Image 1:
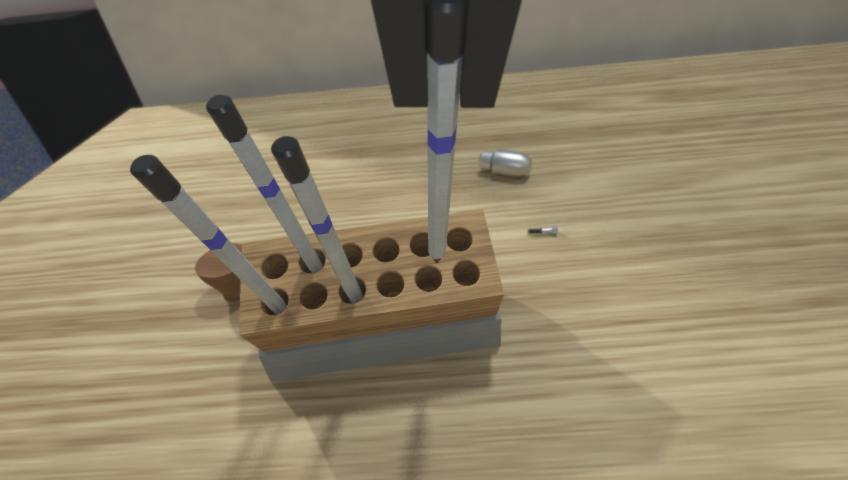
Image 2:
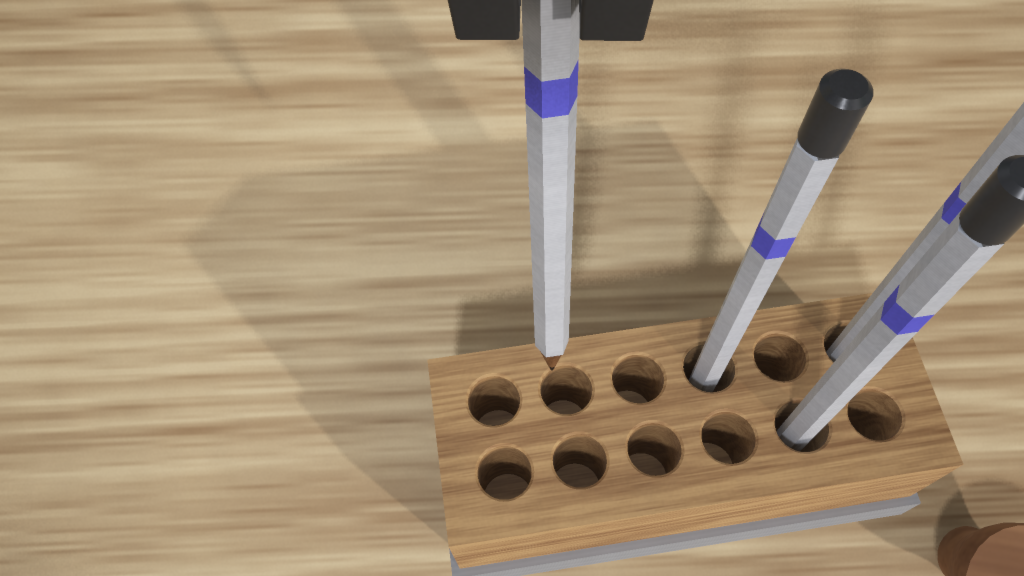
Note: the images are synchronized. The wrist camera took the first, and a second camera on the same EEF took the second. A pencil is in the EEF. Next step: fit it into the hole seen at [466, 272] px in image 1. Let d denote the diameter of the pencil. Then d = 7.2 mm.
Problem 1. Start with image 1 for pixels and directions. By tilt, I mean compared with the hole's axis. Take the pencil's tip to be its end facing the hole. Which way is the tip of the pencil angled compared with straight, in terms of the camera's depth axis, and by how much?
Away from the camera, 4°

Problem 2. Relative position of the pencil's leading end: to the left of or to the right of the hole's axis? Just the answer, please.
Left

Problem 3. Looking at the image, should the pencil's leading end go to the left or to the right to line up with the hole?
Right

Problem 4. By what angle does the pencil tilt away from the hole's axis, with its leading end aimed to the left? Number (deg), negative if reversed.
1

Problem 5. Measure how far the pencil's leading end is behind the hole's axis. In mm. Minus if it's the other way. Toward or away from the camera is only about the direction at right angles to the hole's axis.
-3.0

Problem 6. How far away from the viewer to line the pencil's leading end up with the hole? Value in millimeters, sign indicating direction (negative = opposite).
3.0
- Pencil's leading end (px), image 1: (436, 262)
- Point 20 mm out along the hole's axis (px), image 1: (469, 254)
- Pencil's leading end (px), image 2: (551, 369)
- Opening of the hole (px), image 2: (493, 399)
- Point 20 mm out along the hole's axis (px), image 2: (489, 369)
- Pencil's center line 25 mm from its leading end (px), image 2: (551, 315)
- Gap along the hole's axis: 15.4 mm
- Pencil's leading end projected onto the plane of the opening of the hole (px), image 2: (550, 392)
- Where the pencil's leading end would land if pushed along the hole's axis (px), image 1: (436, 276)

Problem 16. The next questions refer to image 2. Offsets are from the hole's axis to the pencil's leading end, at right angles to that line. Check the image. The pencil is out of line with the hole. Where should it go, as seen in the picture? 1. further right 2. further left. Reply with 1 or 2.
2

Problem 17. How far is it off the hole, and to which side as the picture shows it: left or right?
13.9 mm to the right
